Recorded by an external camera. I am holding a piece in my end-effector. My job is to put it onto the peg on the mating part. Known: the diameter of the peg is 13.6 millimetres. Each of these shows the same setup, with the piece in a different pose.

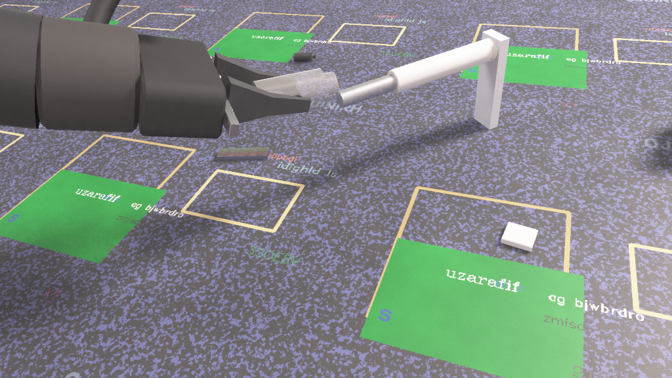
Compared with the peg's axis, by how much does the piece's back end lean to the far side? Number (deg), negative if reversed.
1
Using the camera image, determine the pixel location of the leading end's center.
(334, 85)

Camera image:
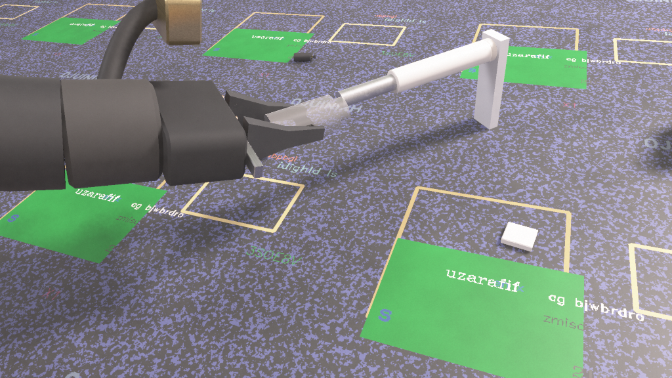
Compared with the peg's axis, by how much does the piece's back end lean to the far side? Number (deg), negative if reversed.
1
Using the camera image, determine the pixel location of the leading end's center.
(344, 109)

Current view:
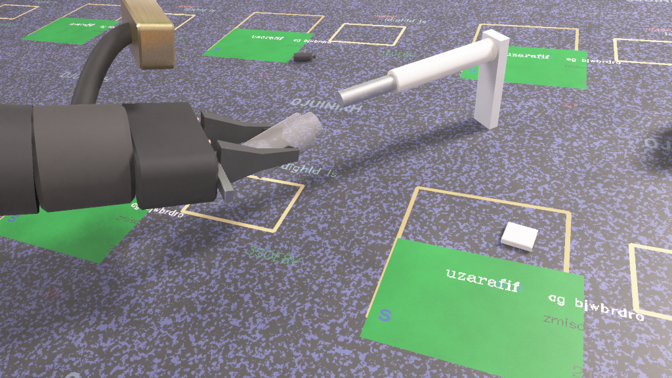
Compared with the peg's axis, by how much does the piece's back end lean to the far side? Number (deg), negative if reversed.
-4
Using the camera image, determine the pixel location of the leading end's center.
(315, 123)

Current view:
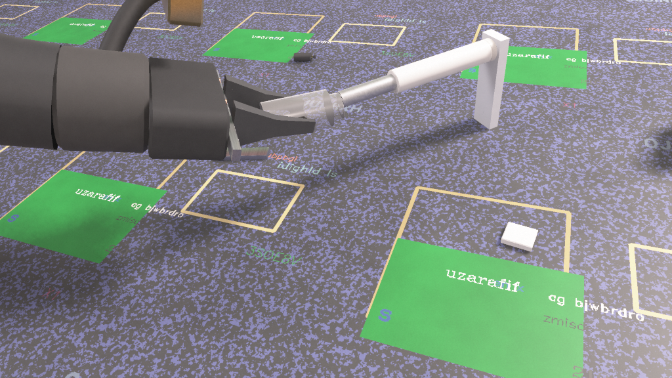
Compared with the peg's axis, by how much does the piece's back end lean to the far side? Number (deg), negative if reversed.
5
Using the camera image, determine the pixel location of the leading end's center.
(340, 105)

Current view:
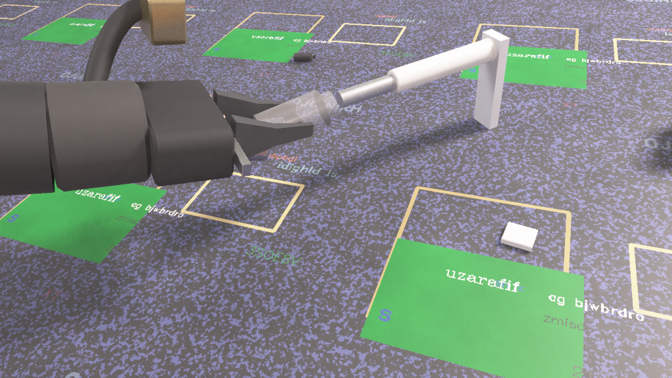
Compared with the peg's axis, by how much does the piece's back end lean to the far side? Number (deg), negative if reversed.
4
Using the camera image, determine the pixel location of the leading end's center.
(333, 103)

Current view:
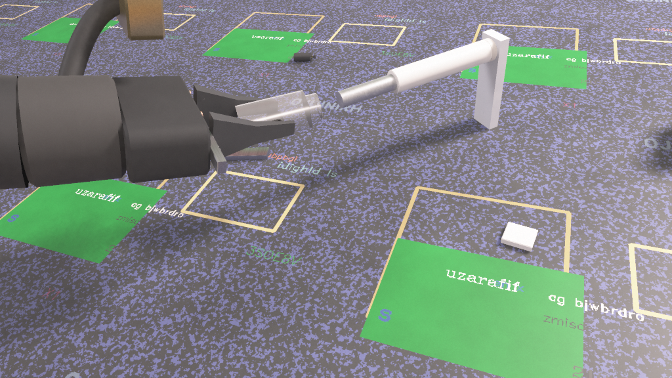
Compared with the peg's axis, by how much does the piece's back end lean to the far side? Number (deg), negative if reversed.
8
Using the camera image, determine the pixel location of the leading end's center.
(318, 106)

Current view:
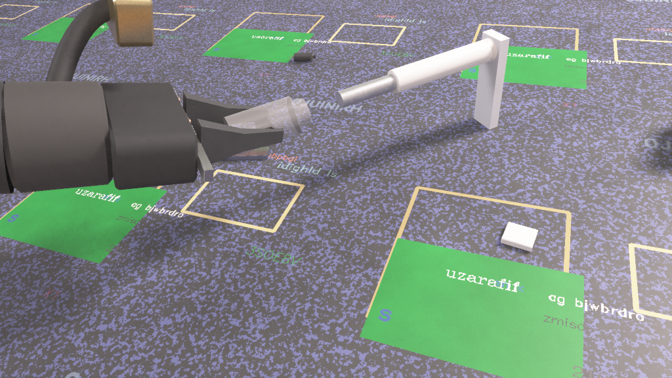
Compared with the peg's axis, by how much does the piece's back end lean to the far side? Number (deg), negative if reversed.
0
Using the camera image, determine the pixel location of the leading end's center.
(305, 111)

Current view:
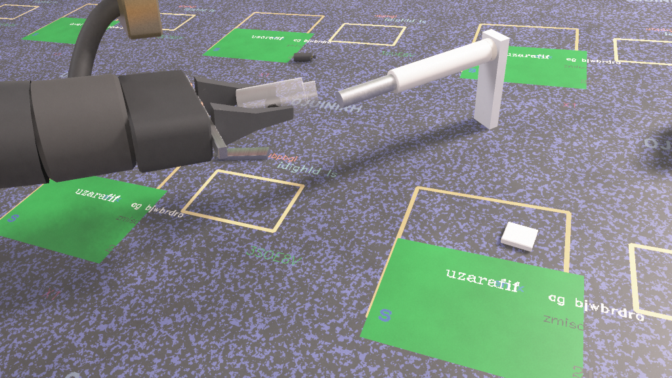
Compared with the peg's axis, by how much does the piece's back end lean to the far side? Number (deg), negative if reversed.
17
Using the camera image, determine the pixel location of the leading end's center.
(317, 93)
